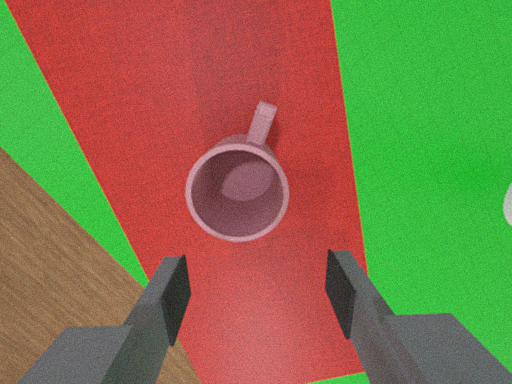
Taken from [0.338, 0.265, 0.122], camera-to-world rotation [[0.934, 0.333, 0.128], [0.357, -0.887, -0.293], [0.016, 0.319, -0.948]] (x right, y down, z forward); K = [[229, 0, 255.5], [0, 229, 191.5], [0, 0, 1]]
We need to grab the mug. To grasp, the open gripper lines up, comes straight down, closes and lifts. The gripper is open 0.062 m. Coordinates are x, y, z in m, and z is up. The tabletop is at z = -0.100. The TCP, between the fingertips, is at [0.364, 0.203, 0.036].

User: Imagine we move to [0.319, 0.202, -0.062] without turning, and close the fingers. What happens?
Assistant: It's held firmly, and lifts cleanly.
